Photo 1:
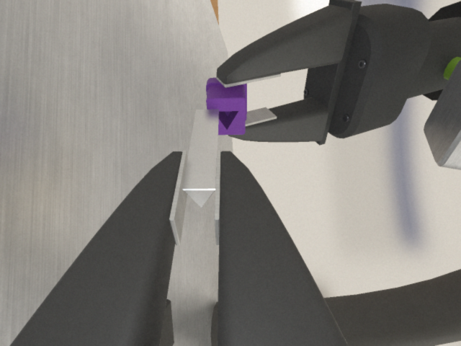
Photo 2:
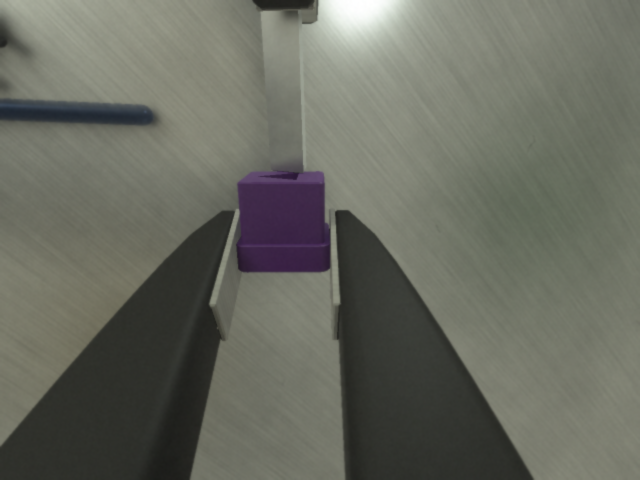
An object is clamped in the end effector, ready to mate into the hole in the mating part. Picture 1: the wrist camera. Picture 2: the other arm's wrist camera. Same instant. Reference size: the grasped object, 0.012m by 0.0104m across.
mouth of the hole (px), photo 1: x=226, y=117
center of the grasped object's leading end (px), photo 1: x=207, y=115
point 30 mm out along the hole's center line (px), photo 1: x=224, y=151
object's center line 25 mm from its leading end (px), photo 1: x=205, y=142
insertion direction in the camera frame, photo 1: [0.01, -0.66, 0.75]
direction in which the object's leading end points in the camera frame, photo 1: [-0.02, -0.67, 0.74]
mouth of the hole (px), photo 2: x=284, y=176
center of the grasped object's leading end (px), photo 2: x=293, y=170
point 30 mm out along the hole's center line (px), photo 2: x=279, y=55
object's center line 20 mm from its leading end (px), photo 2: x=290, y=99
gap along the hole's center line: 0.2 mm
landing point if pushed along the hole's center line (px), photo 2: x=293, y=171
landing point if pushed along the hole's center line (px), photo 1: x=207, y=114
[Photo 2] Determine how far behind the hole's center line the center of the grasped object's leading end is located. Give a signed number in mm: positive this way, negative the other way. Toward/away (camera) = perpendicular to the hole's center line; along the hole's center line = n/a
+9.6
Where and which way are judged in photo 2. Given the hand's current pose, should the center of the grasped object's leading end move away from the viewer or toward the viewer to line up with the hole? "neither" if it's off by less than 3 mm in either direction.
toward
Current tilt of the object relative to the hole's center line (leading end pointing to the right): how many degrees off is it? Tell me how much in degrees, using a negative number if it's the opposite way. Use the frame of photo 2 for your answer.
+1
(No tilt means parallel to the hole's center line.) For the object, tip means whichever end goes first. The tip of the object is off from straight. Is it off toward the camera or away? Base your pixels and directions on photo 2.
away
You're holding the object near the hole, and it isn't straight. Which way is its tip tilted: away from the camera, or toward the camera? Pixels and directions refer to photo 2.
away
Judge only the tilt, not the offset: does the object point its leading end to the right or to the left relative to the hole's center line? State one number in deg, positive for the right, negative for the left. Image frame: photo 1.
-2
